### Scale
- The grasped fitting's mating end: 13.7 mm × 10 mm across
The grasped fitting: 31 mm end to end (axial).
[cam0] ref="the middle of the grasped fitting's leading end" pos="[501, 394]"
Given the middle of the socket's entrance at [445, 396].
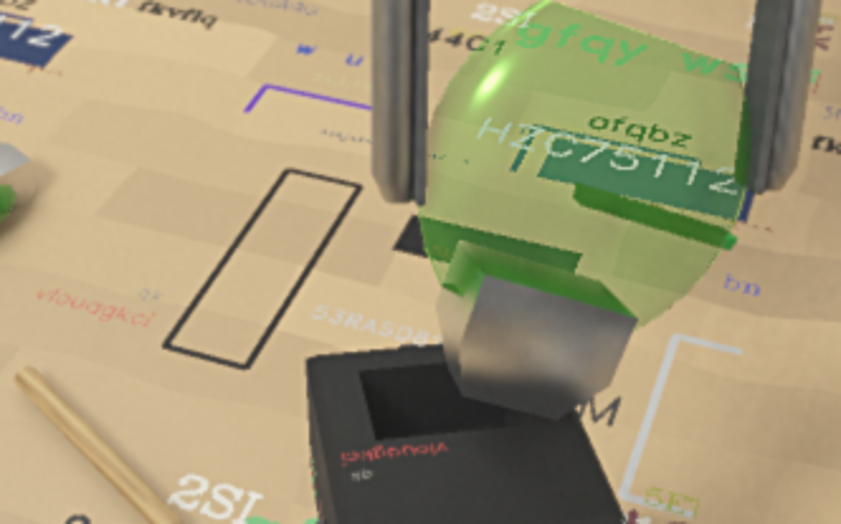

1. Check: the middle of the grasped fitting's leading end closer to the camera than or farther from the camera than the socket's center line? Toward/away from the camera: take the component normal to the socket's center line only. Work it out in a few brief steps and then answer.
Tip at [501, 394], socket at [445, 396]
Gap along the axis ≈ 2.5 mm
Pushed straight in, it lands at [500, 416]
Its miss has a component of 17.7 px closer to the camera
Scale that way ≈ 6.67 px/mm
Offset = 17.7 / 6.67 = 2.7 mm
=> closer
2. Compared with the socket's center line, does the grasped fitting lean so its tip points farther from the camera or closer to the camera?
closer
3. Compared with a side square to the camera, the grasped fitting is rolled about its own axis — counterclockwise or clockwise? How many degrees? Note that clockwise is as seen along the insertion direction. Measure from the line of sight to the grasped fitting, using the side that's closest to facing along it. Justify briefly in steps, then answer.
Across its tip, its midline runs from [455, 382] to [546, 405]
Square to the camera, that would run from [454, 376] to [548, 411]
So it's rolled about 21° counterclockwise
=> counterclockwise, 21°
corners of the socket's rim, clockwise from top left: [358, 370], [509, 356], [537, 424], [375, 440]
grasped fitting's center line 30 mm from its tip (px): [635, 50]
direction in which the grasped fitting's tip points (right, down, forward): [-0.31, 0.87, 0.39]
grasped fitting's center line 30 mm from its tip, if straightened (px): [523, 56]
